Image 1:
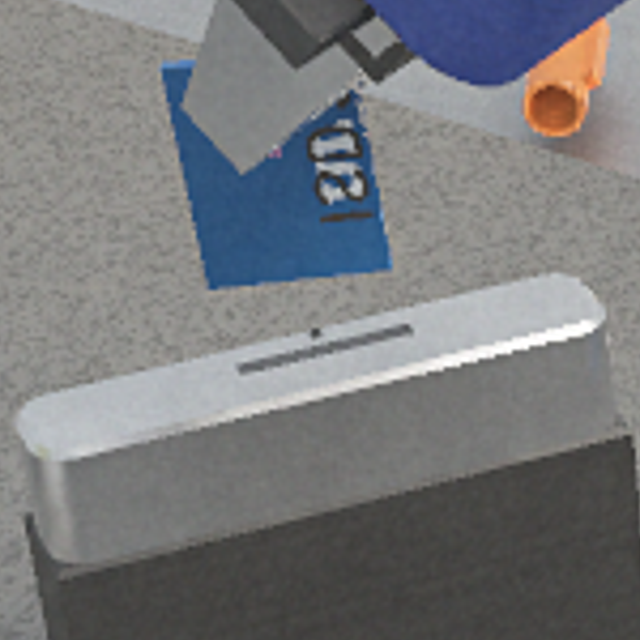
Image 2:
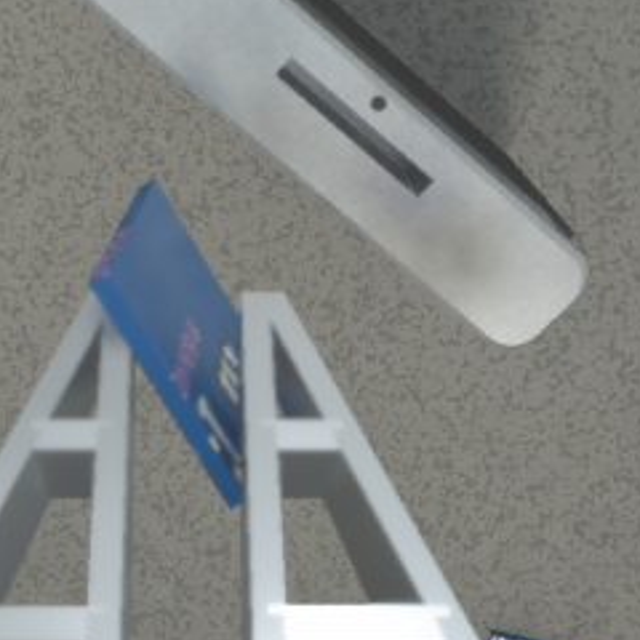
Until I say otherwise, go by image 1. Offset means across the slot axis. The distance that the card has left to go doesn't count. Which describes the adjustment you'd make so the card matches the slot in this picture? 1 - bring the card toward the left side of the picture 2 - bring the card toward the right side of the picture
2

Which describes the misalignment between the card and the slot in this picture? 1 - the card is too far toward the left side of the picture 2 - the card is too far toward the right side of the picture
1

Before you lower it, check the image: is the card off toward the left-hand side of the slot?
Yes

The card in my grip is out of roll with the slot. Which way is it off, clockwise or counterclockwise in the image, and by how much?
Clockwise, by 19°.

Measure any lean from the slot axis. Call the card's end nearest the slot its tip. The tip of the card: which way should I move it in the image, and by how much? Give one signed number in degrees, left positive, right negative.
3°

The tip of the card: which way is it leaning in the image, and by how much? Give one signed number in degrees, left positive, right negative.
-3°

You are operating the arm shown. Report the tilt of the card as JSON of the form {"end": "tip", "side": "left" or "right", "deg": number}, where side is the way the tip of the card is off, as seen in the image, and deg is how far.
{"end": "tip", "side": "right", "deg": 3}

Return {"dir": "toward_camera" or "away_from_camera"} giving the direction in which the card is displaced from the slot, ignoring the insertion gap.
{"dir": "toward_camera"}

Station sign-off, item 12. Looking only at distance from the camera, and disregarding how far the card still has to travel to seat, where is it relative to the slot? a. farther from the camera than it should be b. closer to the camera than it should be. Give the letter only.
b

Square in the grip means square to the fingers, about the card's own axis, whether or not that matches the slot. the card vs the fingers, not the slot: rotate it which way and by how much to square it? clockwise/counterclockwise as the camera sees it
clockwise, 31°

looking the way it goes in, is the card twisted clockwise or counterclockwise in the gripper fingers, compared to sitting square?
counterclockwise
